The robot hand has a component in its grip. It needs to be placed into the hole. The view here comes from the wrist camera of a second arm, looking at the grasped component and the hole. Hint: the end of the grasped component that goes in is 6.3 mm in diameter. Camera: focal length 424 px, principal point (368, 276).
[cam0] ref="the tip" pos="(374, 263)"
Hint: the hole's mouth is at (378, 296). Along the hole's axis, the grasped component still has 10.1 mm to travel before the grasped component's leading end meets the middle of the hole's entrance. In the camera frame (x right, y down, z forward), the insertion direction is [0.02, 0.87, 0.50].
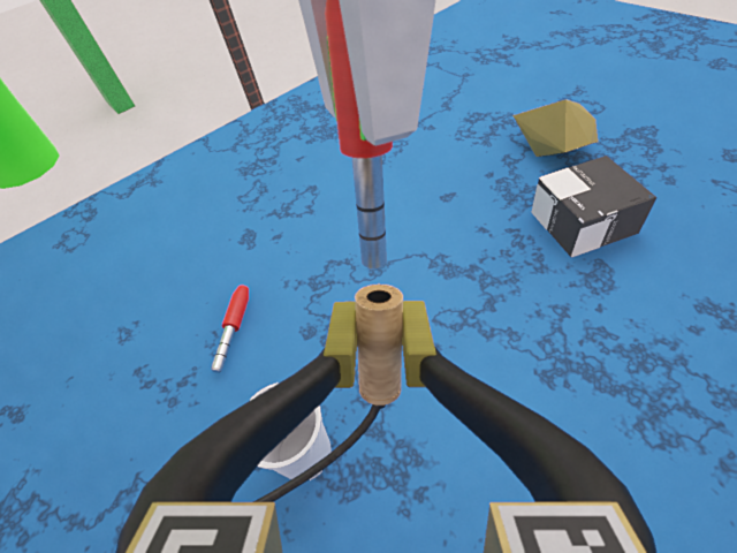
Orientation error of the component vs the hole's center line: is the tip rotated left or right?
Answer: Right
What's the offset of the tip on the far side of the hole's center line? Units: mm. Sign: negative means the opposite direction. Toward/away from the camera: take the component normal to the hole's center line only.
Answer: -0.6
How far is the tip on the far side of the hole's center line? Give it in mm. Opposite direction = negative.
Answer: -0.6
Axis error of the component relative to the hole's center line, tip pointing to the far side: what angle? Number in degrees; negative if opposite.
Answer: 9
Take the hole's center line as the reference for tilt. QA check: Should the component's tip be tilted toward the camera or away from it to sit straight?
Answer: The tip should be tilted 9° toward the camera.
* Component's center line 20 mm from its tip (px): (369, 191)
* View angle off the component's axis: 53°
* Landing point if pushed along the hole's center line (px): (375, 297)
